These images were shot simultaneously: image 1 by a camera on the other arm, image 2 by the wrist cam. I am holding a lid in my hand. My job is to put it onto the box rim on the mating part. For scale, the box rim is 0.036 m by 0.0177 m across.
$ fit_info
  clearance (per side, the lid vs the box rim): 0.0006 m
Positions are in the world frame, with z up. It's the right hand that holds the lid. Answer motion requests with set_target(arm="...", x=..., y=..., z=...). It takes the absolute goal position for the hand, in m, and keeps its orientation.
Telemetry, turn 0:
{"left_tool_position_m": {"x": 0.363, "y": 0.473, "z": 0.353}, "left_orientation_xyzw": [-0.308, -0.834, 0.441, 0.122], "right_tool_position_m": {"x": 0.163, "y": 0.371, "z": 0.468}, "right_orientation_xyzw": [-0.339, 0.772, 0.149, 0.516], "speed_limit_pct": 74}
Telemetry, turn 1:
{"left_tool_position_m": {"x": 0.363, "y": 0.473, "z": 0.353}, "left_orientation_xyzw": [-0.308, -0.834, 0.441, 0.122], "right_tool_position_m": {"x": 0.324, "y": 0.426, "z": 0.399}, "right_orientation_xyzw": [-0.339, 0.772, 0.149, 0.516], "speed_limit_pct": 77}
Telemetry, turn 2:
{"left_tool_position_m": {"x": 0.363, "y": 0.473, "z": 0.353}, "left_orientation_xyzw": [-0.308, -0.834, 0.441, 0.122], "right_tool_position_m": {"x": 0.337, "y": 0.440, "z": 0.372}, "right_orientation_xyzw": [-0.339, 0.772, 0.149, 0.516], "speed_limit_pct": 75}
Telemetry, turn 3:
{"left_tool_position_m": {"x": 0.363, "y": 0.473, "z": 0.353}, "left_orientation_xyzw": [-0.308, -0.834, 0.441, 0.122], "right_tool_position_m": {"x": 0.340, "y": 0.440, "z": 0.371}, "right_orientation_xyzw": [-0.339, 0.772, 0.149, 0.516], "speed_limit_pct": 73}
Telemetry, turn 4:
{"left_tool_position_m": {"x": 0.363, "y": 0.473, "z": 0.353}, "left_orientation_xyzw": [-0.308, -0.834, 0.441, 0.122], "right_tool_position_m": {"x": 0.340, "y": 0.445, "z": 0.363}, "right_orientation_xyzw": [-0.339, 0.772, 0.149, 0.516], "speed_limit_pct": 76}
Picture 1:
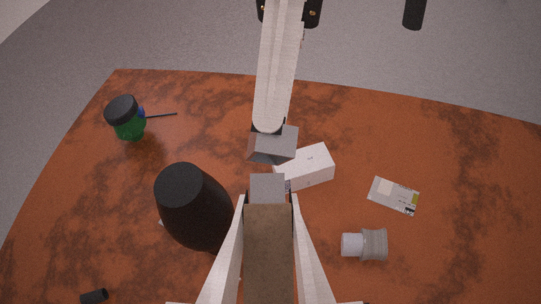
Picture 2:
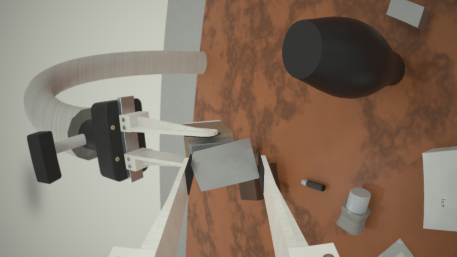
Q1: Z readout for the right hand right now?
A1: 0.363
